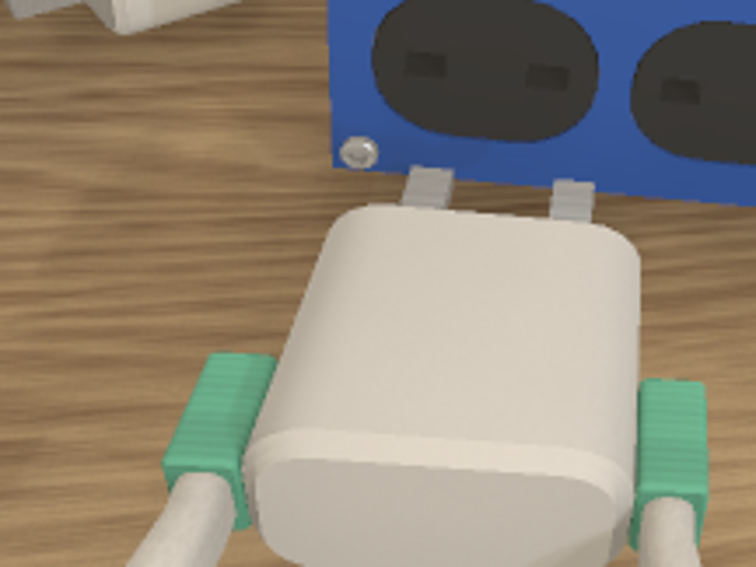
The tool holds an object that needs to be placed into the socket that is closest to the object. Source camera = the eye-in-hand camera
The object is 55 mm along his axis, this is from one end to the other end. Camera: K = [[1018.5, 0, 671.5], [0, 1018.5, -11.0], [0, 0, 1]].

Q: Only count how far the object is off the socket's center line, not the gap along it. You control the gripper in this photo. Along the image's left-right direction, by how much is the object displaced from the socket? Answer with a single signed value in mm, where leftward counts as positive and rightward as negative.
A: -6.4 mm
